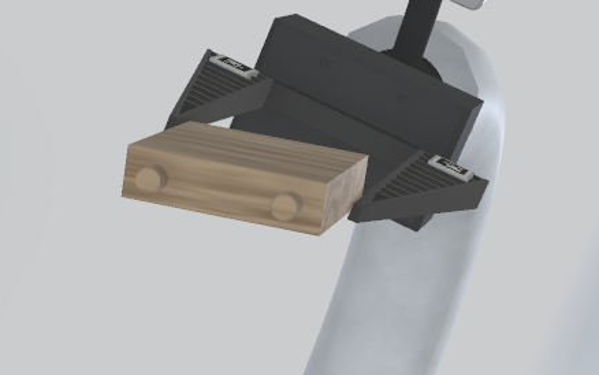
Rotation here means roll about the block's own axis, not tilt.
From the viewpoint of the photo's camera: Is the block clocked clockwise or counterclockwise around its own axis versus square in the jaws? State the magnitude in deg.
15° counterclockwise
